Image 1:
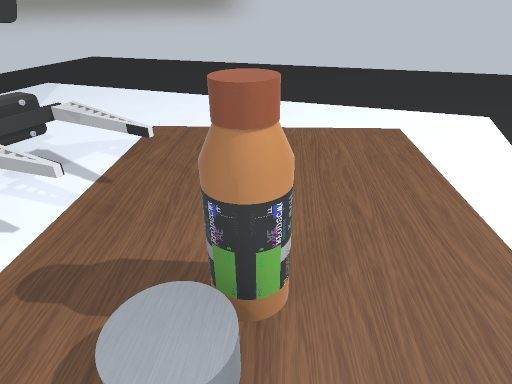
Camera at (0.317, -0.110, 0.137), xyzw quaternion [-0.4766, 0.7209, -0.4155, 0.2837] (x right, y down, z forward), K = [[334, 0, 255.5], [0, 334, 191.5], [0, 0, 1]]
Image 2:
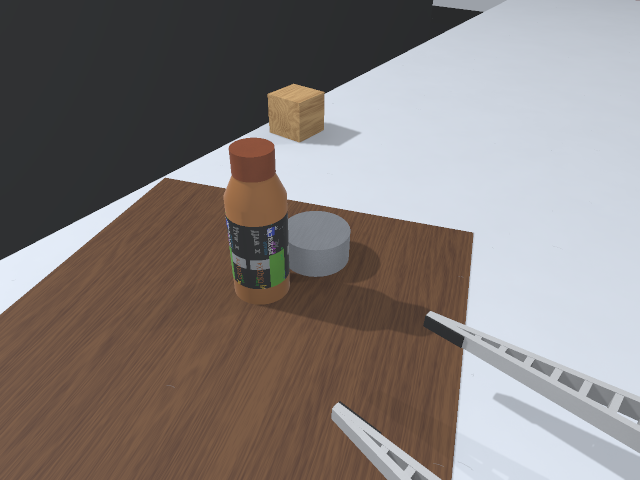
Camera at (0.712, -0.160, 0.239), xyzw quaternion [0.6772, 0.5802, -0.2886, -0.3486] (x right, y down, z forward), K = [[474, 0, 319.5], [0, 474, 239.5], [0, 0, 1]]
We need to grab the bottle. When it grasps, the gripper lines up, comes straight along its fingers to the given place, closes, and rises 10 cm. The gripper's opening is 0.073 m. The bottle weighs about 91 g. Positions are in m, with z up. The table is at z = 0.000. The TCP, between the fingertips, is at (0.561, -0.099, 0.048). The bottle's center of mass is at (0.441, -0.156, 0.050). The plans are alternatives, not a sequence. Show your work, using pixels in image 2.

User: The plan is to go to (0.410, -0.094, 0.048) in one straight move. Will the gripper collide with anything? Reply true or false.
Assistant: Path of the gripper's tip: (385, 359) to (337, 203)
Height above the table: 0.048 m to 0.048 m
Nothing is in the way.
Answer: false

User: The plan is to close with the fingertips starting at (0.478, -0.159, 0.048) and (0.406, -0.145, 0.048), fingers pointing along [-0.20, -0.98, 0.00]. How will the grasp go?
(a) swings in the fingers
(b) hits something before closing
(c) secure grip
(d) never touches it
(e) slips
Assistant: Open fingertips: (256, 266) and (270, 205)
Their height above the table: 0.048 m
Way in: clear.
The fingers overlap it by 0.017 m from their tips.
Width at the pads: 0.039 m
Once gripped, the pads press on it about 15° from head-on.
Weight: about 91 g
Center of mass: (258, 231)
The pads can hold that.
Answer: c

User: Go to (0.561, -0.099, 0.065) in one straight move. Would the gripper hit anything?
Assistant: Path of the gripper's tip: (385, 359) to (389, 336)
Height above the table: 0.048 m to 0.065 m
Nothing is in the way.
Answer: No
